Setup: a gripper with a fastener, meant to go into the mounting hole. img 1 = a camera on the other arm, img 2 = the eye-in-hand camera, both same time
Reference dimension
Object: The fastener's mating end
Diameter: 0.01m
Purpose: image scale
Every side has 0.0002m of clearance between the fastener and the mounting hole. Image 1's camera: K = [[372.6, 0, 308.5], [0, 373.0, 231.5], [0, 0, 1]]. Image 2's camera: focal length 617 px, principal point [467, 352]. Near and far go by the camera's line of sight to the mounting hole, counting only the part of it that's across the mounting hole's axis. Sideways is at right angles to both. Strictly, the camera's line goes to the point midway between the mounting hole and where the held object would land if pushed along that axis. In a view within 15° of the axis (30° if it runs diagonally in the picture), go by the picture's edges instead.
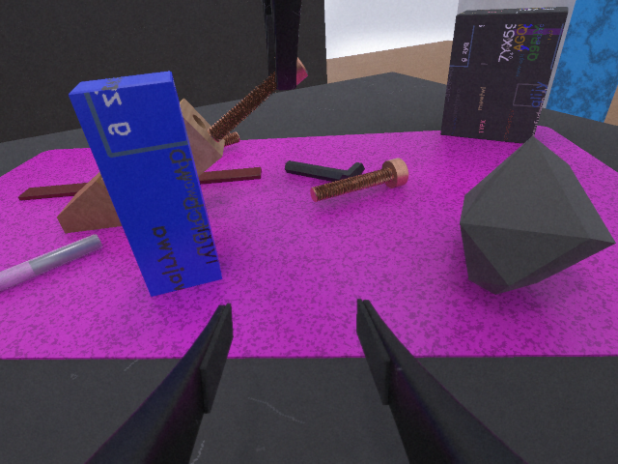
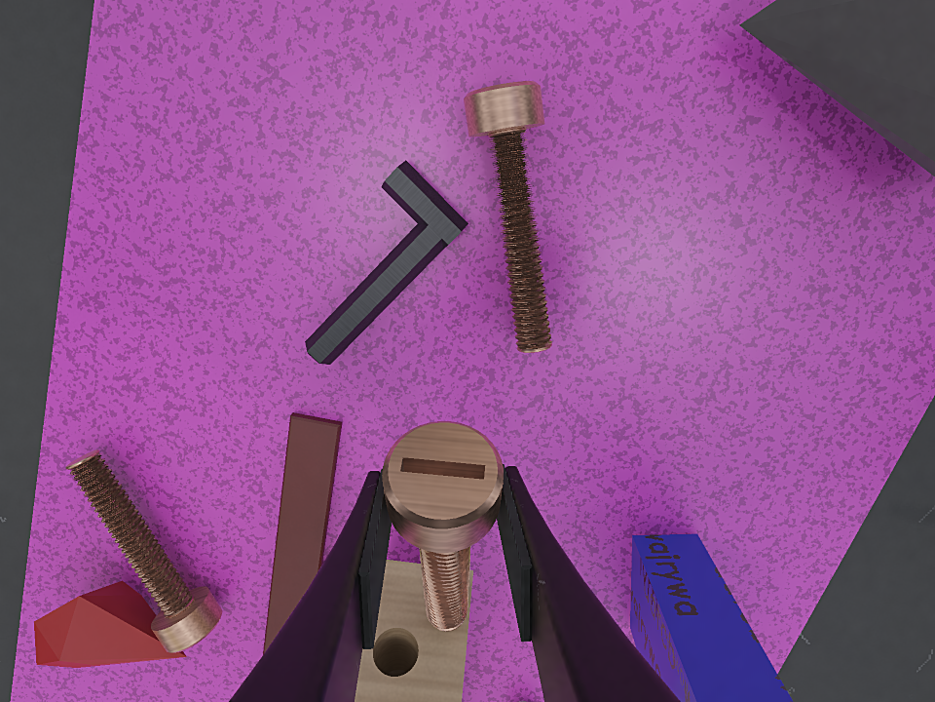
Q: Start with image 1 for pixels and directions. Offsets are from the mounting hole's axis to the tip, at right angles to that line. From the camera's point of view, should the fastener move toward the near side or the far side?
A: Toward the far side.
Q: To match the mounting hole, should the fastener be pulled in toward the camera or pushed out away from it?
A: Pushed out
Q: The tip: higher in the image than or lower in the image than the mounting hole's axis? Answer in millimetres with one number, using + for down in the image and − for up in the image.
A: 11.3
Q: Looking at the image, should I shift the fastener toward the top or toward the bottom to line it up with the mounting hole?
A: Shift it toward the top of the image.
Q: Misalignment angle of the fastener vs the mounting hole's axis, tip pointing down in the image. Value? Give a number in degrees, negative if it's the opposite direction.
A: 0
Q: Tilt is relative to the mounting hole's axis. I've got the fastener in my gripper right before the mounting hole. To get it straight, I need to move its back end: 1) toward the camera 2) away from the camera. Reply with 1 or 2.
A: 1
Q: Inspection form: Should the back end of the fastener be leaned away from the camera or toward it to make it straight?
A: The back end should be leaned 3° toward the camera.
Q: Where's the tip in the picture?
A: [212, 136]
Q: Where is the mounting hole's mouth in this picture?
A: [199, 121]
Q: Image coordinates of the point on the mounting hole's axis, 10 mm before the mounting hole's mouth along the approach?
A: [211, 110]
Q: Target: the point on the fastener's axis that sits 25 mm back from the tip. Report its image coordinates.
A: [244, 108]
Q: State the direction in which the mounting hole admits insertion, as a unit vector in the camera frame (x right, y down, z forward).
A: [-0.79, 0.57, 0.24]
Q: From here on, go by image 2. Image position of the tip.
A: [446, 610]
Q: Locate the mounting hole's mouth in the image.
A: [395, 651]
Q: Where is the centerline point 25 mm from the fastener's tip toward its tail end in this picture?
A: [445, 569]
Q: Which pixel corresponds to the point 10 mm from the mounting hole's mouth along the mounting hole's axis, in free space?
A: [395, 639]
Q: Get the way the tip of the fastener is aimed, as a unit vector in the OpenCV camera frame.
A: [-0.02, 0.65, 0.76]
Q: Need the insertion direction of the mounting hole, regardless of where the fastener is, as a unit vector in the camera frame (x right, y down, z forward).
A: [-0.08, 0.64, 0.76]
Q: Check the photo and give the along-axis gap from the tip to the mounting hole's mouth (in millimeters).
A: 2.8
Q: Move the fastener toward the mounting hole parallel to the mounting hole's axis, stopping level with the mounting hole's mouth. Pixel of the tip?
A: [446, 613]
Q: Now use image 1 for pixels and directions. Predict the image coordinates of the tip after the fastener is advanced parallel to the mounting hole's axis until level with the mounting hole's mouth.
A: [209, 139]
